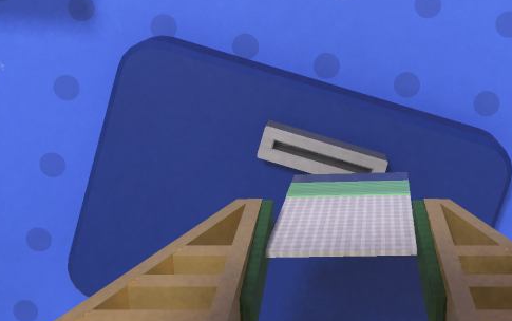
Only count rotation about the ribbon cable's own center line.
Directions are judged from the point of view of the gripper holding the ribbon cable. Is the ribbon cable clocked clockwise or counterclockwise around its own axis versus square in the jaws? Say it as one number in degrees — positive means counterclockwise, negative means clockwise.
3
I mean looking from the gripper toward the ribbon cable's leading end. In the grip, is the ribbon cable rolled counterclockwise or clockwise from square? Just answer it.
counterclockwise
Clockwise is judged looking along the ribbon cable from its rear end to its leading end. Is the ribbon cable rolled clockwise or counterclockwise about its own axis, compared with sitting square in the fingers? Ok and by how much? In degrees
counterclockwise, 3°
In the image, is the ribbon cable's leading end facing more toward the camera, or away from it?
away
